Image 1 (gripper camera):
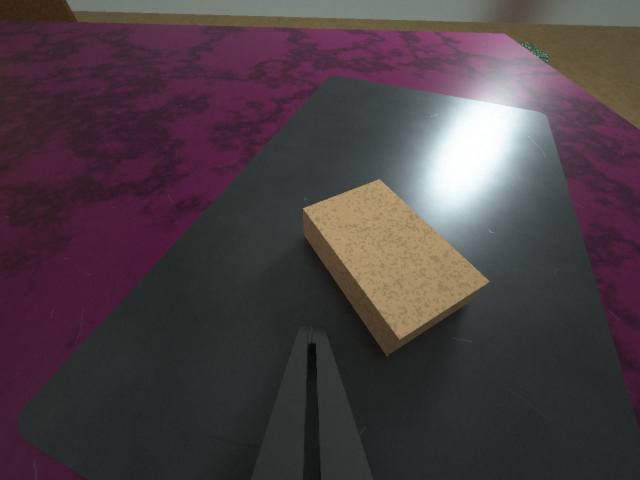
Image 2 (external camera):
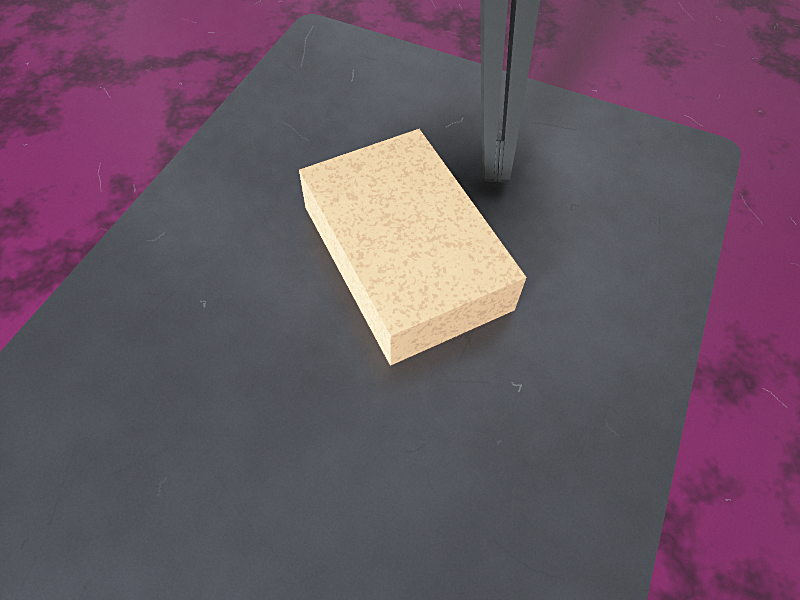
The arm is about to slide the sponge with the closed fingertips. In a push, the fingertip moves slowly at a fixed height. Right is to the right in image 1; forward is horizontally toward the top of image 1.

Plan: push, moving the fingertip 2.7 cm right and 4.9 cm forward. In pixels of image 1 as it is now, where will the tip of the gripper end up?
(351, 263)

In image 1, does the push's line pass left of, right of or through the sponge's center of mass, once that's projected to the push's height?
Left of it

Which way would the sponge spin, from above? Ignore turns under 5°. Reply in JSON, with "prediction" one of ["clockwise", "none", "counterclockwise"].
{"prediction": "clockwise"}

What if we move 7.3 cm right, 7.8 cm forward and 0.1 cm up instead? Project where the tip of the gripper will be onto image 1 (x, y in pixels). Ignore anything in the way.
(409, 232)

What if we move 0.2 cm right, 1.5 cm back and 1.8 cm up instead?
(314, 350)
